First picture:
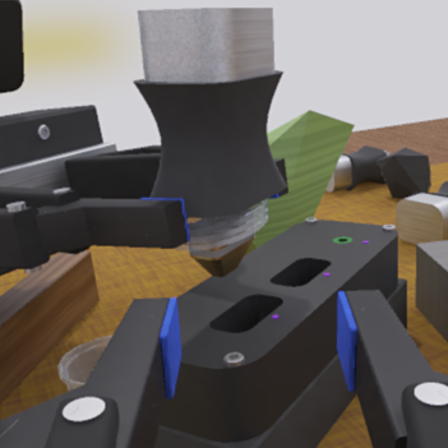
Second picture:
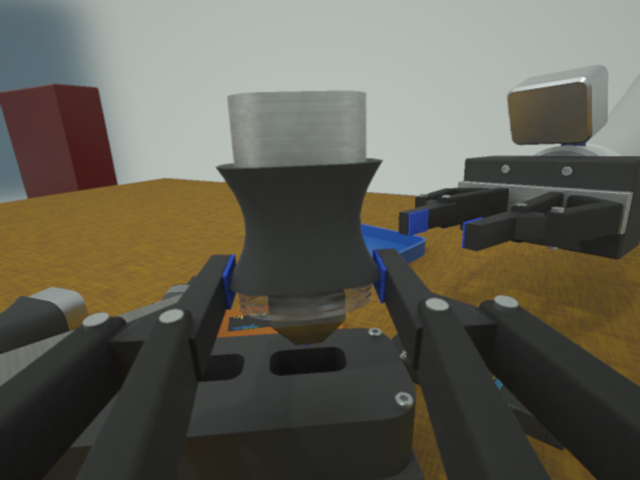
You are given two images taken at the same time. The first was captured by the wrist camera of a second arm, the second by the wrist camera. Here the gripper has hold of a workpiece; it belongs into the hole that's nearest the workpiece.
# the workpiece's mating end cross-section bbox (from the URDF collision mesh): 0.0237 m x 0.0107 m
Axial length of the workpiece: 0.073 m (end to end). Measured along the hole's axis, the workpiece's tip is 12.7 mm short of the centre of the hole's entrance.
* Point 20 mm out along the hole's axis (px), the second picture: (306, 310)
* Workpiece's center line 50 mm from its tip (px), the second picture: (300, 185)
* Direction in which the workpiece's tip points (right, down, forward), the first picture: [0.02, 0.93, 0.37]
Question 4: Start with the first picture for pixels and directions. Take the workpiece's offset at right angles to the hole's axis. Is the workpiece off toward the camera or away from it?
away
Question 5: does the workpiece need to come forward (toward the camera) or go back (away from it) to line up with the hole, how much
forward, 4 mm
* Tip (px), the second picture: (308, 340)
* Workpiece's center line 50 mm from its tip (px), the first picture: (213, 100)
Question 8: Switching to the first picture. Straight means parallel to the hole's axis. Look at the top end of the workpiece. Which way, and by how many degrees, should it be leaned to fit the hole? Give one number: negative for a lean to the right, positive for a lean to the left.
+2°
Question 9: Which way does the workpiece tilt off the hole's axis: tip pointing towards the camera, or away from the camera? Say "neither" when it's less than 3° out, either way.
neither
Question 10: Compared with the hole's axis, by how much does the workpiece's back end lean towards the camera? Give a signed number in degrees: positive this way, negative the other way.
+1
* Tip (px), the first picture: (224, 271)
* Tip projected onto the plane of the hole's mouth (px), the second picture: (309, 373)
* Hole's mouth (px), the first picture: (247, 312)
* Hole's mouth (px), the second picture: (307, 360)
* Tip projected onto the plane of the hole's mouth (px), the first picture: (228, 309)
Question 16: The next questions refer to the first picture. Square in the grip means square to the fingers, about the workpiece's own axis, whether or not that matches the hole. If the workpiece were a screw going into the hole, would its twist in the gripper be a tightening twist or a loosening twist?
It would be a loosening twist of 4 degrees.
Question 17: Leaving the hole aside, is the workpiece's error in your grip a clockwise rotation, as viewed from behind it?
No
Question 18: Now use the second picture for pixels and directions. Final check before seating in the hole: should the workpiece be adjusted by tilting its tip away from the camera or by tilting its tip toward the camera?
It should be adjusted by tilting its tip 2° away from the camera.
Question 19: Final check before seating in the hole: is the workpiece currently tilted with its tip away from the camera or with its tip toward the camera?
It is tilted with its tip 2° toward the camera.
